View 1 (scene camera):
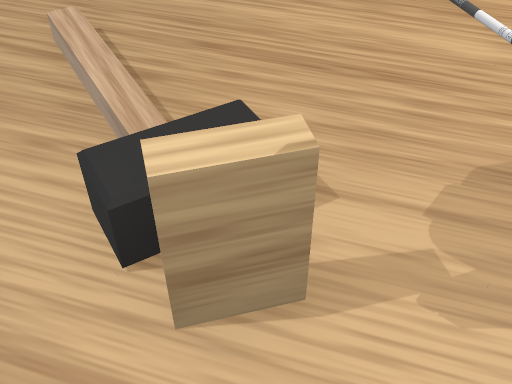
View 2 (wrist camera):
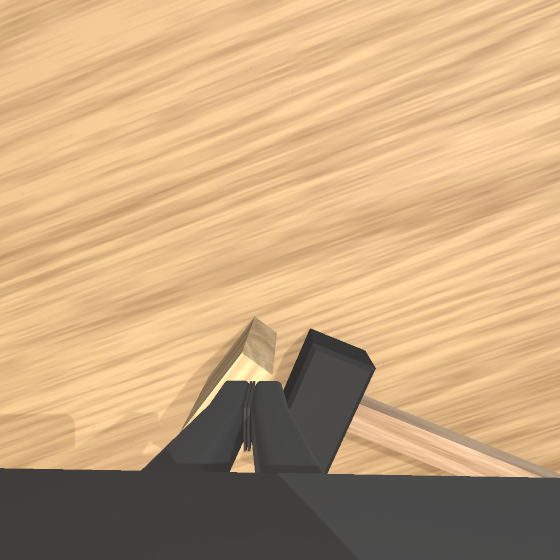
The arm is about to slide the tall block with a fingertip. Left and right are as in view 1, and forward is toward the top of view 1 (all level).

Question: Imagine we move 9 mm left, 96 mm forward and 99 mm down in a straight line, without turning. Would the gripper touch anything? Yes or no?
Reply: No
